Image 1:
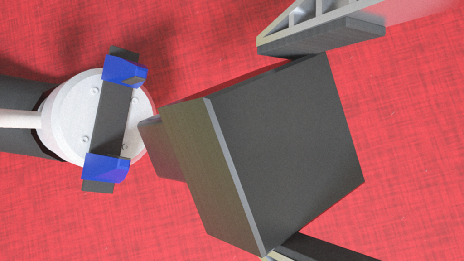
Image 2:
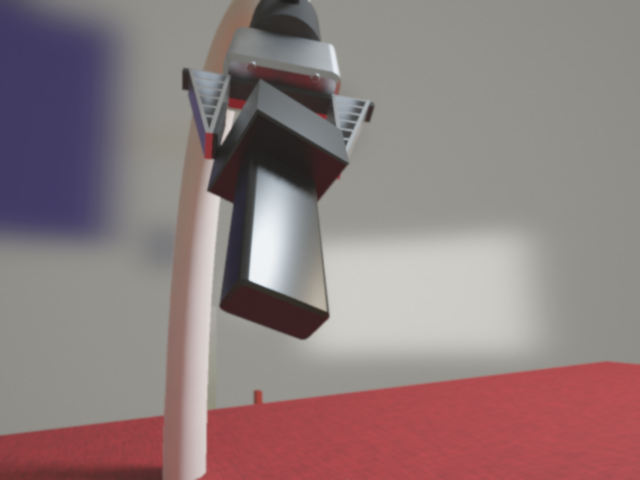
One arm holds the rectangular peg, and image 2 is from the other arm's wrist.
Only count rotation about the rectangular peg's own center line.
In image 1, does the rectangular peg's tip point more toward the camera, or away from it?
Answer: away
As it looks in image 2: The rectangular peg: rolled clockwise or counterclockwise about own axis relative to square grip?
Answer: clockwise
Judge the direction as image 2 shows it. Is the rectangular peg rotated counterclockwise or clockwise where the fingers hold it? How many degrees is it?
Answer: clockwise, 23 degrees
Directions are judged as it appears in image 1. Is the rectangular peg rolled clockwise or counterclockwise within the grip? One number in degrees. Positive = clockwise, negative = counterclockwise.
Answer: -23
